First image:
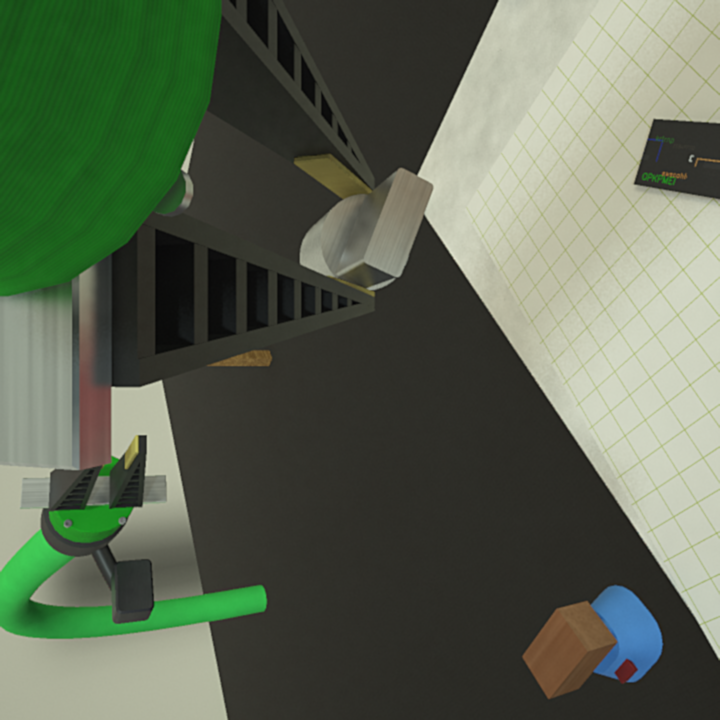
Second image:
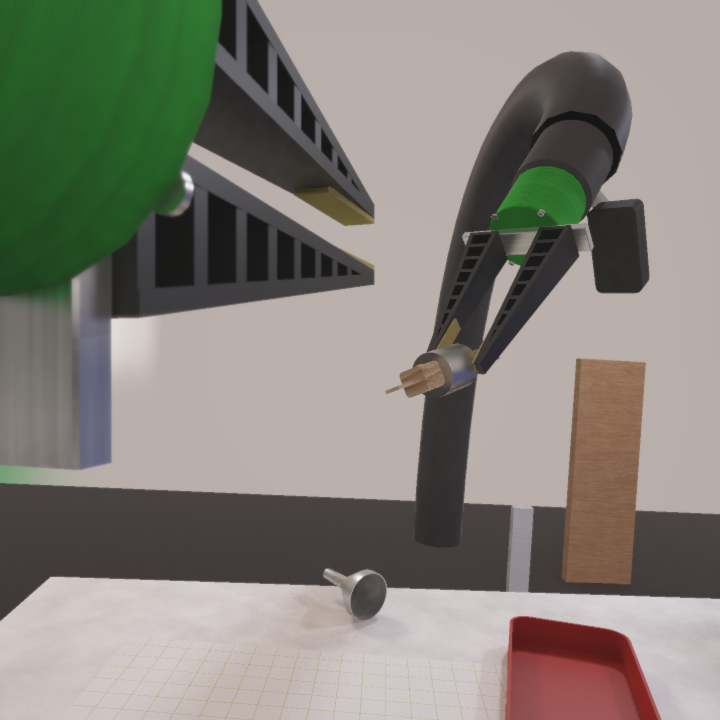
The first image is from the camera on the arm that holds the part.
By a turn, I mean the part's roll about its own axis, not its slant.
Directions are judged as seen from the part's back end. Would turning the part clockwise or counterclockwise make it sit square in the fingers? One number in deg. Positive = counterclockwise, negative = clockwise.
+22
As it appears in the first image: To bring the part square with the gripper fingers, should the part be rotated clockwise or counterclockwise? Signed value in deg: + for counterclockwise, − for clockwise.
+22
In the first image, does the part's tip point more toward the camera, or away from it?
away
